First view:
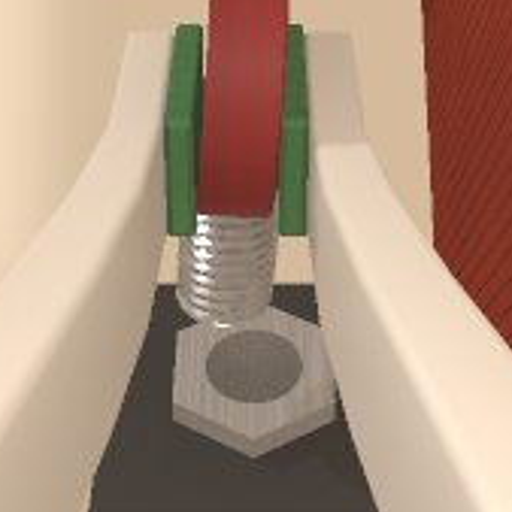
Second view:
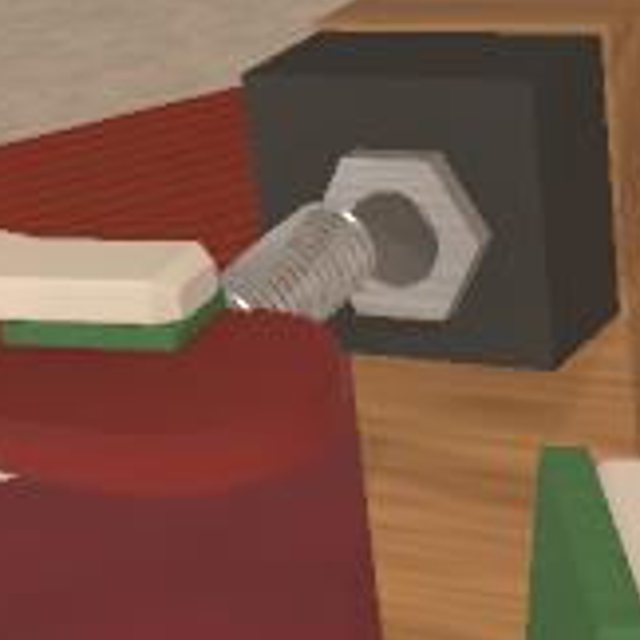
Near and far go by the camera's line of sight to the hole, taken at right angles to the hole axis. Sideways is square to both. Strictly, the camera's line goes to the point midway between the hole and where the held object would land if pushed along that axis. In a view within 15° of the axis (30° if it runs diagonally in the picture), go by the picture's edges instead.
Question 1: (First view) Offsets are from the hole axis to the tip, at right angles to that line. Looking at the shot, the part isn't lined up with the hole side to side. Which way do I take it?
Right
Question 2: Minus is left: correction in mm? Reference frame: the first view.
3.0 mm
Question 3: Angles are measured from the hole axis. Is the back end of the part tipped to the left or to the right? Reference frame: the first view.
right
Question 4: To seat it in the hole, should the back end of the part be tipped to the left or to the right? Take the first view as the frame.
left
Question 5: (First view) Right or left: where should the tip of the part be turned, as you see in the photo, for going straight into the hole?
right
